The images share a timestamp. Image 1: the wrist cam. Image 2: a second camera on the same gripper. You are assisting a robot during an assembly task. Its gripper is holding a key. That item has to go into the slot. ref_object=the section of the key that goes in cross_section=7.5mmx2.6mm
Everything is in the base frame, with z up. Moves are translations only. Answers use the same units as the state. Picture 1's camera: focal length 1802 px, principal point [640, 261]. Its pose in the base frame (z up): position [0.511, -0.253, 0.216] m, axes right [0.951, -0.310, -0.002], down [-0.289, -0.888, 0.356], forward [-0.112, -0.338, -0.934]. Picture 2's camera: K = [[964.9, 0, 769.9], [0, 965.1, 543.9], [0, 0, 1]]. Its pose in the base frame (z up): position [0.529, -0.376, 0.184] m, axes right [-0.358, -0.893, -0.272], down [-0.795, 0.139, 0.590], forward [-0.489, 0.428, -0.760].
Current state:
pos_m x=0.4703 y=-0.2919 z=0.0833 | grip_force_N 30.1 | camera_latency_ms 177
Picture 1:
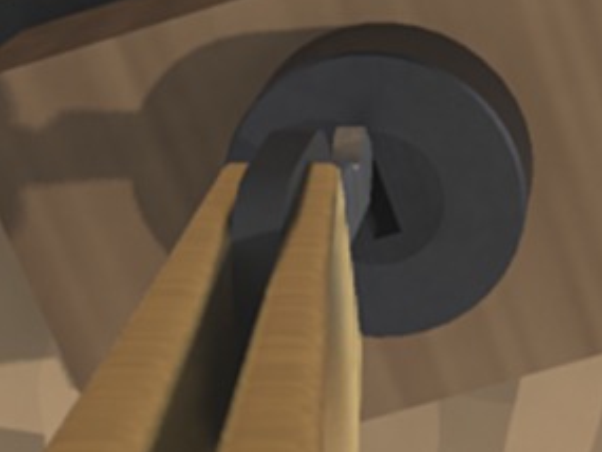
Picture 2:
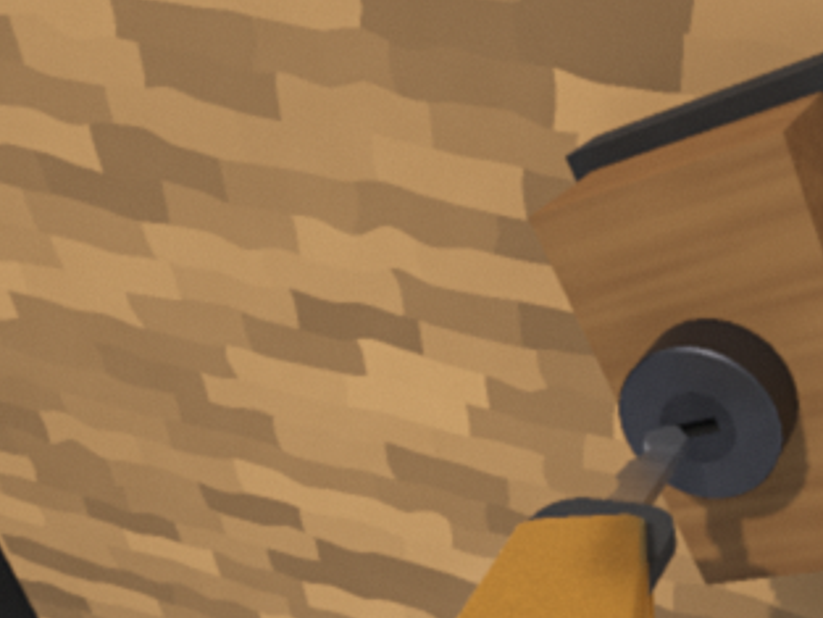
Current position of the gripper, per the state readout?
x=0.4703 y=-0.2919 z=0.0833
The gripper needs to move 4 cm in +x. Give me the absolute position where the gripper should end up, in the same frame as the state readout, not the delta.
x=0.5103 y=-0.2919 z=0.0833
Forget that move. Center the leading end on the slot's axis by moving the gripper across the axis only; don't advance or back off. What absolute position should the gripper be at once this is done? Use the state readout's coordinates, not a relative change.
x=0.4701 y=-0.2966 z=0.0833
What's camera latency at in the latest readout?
177 ms
